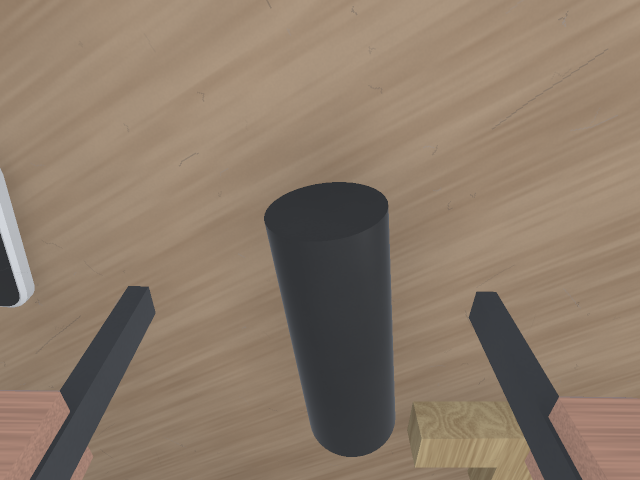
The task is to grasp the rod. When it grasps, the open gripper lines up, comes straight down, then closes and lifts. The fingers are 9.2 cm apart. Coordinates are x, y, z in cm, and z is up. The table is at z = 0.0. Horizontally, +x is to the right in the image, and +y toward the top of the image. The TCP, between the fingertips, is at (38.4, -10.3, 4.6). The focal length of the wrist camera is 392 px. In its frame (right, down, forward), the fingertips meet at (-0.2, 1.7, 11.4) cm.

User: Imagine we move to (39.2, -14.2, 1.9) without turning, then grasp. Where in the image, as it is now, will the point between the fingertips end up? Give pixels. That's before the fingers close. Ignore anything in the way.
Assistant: (335, 330)

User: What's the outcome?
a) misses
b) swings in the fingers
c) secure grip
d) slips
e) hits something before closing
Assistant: c
